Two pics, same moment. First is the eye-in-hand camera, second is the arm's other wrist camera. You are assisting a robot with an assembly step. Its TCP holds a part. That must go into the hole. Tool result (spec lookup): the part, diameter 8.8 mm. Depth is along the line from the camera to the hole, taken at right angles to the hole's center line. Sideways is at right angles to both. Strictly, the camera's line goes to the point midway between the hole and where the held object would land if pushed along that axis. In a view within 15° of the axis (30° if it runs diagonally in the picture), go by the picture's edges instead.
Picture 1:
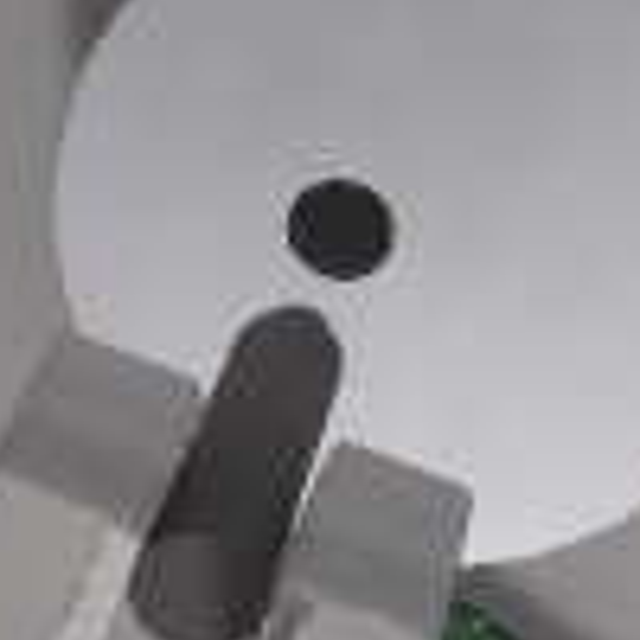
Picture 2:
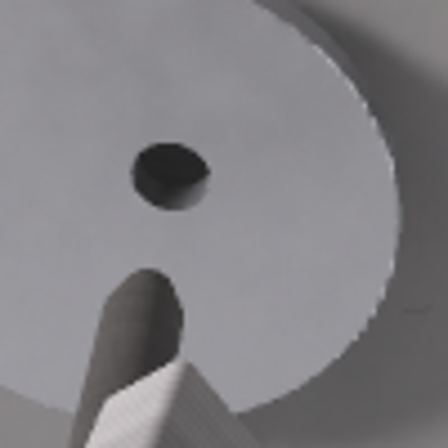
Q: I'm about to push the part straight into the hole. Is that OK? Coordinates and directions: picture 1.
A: Yes. It's lined up and straight, so push it straight in.
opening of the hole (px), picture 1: (340, 230)
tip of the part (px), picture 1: (297, 335)
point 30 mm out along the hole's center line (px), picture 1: (290, 360)
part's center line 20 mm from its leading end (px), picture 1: (257, 439)
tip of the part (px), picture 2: (149, 289)
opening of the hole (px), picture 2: (170, 177)
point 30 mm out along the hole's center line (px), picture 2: (141, 312)
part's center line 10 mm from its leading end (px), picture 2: (138, 340)
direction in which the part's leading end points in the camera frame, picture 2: [-0.07, -0.59, 0.80]
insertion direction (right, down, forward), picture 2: [-0.07, -0.59, 0.80]
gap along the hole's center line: 25 mm
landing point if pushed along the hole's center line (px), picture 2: (173, 177)
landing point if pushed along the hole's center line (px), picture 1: (339, 228)
